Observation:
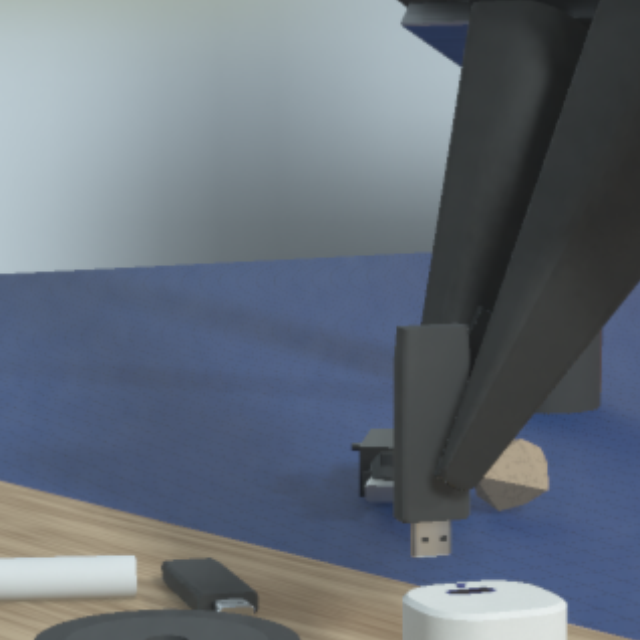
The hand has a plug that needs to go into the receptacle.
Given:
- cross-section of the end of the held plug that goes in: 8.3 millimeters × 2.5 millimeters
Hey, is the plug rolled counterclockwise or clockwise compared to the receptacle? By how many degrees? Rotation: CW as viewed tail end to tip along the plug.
Clockwise, 2°
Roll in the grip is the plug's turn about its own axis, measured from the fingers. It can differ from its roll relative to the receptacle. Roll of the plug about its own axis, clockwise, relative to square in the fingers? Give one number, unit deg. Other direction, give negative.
13
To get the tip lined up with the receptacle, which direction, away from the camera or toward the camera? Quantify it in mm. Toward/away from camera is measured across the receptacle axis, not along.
Away, 8 mm
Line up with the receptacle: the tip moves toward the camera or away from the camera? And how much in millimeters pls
Away, 8 mm
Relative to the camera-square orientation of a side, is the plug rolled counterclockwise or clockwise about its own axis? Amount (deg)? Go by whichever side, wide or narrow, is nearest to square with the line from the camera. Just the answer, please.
Counterclockwise, 24°
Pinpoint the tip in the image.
[431, 555]
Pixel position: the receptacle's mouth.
[471, 591]
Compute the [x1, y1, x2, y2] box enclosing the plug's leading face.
[410, 552, 452, 557]
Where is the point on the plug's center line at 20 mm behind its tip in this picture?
[431, 451]
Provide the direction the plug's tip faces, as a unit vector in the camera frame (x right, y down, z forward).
[0.01, 0.99, 0.11]
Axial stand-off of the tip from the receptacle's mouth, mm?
9 mm
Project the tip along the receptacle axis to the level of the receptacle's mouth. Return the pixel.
[431, 599]
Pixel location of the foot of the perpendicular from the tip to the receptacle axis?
[471, 547]
